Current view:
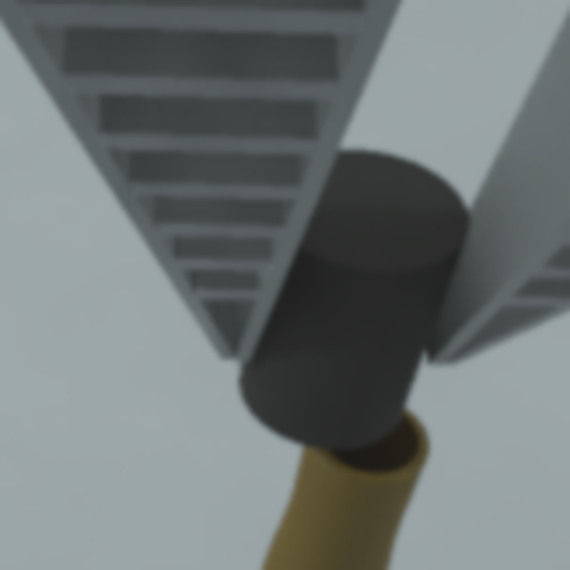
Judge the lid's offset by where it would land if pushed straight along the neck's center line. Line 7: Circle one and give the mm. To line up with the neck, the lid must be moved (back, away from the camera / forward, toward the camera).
Forward, toward the camera, 1.5 mm
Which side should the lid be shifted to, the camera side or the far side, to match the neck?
The camera side, 1.5 mm.
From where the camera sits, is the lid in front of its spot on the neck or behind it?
behind
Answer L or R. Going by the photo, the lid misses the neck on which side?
L
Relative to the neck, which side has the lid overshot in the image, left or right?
Left
